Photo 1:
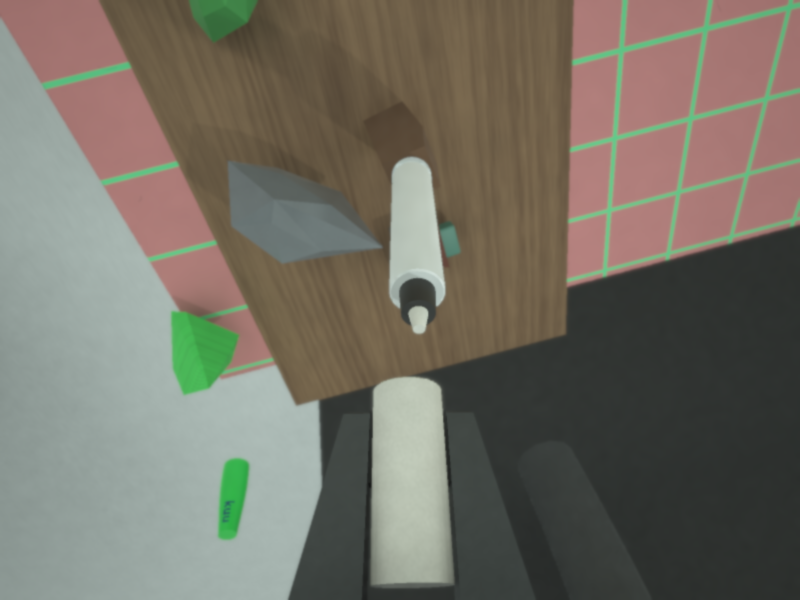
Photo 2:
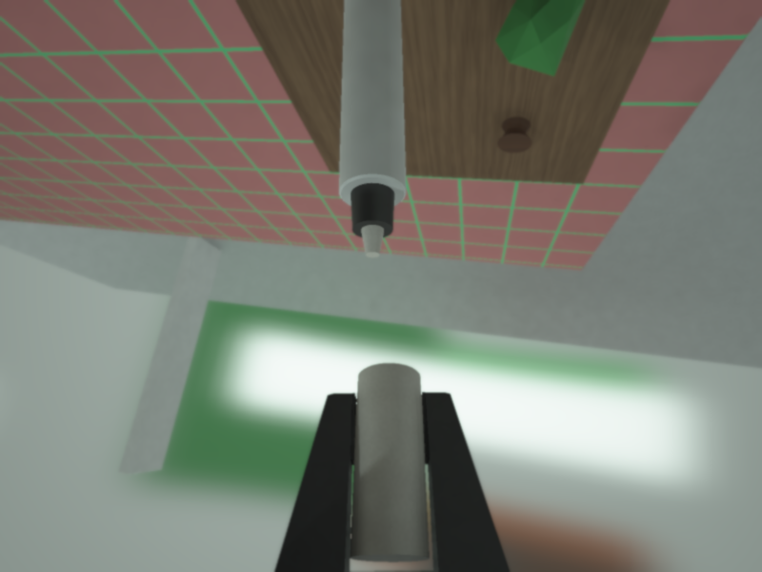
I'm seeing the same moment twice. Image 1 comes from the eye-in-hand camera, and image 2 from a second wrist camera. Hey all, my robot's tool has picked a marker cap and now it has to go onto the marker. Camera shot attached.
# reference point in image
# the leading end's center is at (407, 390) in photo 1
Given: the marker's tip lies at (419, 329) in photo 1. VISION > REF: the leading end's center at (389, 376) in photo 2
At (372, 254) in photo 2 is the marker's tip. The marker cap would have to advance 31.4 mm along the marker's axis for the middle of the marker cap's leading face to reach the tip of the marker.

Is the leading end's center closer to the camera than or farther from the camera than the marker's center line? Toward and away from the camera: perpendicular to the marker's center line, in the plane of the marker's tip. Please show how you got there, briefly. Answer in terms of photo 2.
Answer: Photo 2: leading end at (389, 376), marker at (372, 254)
Photo 1: leading end at (407, 390), marker at (419, 329)
Let g be the gap along the axis, d the offset away from photo 2's camera, and s the offset to the right in photo 2
s ≈ 4.2 mm
In photo 2 it looks 32.0 mm out along the axis: 0.92 g + 0.4 d - 0.01 s = 32.0
In photo 1 it looks 15.1 mm out along the axis: 0.67 g - 0.74 d - 0.04 s = 15.1
Solving: g = 31.4 mm, d = 7.8 mm
Answer: farther

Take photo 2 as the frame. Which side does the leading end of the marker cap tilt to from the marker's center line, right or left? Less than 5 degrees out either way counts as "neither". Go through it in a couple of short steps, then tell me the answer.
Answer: Leading end at (389, 376)
30 mm back along its center line: (389, 500)
If it were straight, that would be at (390, 502)
The difference has a component of 1.8 px left
At about 4.3 px/mm, that's 1.8 / 4.3 = 0.4 mm
Its back end leans asin(0.4 / 30) = 1° that way, so its leading end points right
Answer: neither

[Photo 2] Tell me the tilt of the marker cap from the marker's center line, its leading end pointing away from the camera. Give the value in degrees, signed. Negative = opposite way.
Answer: 17
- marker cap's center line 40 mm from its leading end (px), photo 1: (412, 578)
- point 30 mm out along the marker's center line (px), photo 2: (372, 366)
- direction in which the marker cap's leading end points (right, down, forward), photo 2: [0.01, -0.81, 0.59]
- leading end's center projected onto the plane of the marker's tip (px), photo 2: (387, 266)
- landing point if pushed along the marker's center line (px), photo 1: (405, 309)
